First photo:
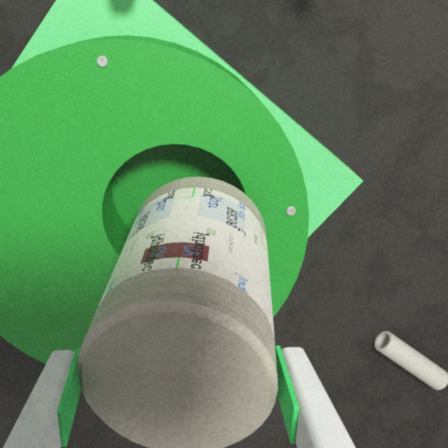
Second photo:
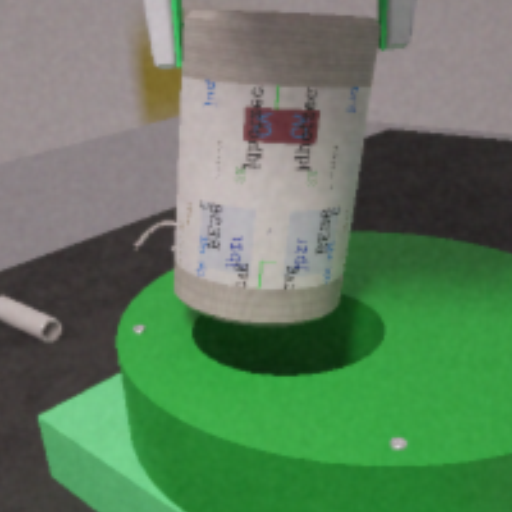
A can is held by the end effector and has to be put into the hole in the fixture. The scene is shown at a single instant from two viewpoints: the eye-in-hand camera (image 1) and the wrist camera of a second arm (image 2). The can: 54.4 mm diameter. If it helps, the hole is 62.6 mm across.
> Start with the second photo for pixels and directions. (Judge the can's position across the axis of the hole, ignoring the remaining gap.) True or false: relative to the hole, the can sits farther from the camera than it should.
True

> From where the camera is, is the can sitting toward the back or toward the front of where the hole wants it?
back

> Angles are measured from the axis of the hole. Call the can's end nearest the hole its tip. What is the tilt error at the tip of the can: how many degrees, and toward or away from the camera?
4° toward the camera

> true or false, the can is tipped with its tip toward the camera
true

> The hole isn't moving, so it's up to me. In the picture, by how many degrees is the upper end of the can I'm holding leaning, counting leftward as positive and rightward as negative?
-7°

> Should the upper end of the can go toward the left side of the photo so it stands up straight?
Yes
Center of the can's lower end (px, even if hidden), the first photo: [199, 235]
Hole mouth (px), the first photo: [175, 215]
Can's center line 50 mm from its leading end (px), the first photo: [187, 310]
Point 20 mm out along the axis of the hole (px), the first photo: [174, 235]
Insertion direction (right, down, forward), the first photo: [-0.01, -0.37, 0.93]
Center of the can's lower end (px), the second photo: [255, 296]
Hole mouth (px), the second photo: [286, 326]
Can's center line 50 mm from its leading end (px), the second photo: [269, 140]
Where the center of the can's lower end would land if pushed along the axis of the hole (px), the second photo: [255, 319]
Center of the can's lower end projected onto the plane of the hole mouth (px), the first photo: [199, 227]

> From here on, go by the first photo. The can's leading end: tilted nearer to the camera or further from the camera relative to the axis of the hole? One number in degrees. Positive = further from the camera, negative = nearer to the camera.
-5

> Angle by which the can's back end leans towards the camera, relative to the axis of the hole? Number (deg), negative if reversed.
-5
